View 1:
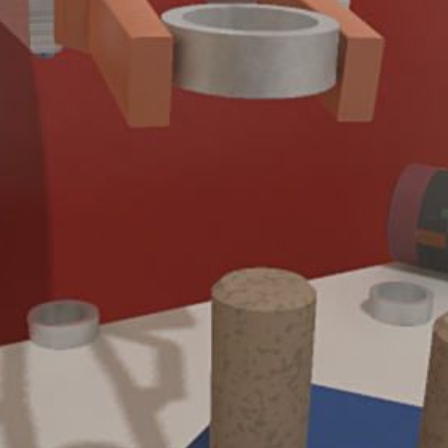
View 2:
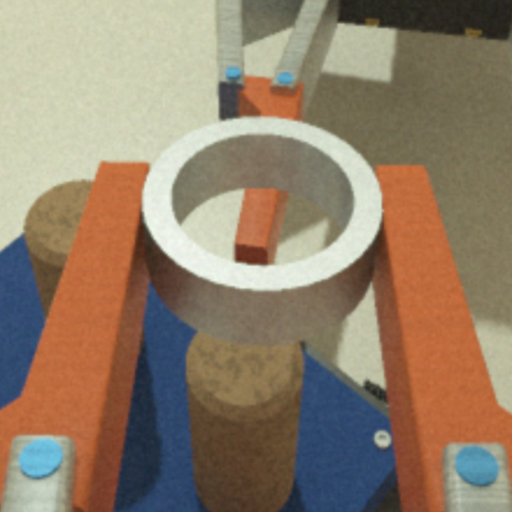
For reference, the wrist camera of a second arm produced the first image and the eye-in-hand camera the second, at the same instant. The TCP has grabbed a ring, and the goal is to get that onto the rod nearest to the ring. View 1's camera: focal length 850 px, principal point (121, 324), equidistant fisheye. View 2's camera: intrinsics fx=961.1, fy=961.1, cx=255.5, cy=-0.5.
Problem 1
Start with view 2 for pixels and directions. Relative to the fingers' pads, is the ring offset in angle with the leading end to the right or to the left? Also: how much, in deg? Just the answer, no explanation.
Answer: 1° left
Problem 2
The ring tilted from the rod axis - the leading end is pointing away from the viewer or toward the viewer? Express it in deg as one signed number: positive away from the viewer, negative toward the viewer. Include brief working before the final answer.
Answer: If it were straight, the ring would be seen about 34° from end-on
It's seen about 42° from end-on
Its rear end leans 42 - 34 = 8° away from the viewer, so its leading end points toward the viewer
=> -8
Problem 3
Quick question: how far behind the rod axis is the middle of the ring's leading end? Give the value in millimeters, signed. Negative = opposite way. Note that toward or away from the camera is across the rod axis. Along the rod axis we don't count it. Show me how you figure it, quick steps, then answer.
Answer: View 2: leading end at (260, 250), rod at (244, 357)
View 1: leading end at (248, 75), rod at (264, 282)
Let g be the gap along the axis, d the offset away from view 2's camera, and s the offset to the right in view 2
s ≈ 2.4 mm
In view 2 it looks 15.8 mm out along the axis: 0.47 g + 0.88 d - 0.01 s = 15.8
In view 1 it looks 42.7 mm out along the axis: 0.94 g - 0.32 d - 0.11 s = 42.7
Solving: g = 43.9 mm, d = -5.4 mm
=> -5.4
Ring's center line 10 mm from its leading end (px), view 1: (250, 28)
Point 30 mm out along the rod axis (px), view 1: (267, 144)
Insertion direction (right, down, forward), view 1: [0.03, 0.92, 0.39]
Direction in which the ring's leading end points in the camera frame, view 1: [0.02, 0.86, 0.52]
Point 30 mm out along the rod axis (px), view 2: (245, 269)
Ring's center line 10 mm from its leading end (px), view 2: (262, 204)
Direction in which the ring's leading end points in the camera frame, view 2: [-0.02, 0.84, 0.55]
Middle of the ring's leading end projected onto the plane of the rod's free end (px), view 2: (257, 385)
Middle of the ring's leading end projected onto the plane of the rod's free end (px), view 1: (246, 275)
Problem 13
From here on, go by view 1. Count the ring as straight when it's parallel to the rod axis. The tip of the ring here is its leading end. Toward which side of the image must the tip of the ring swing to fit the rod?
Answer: Right
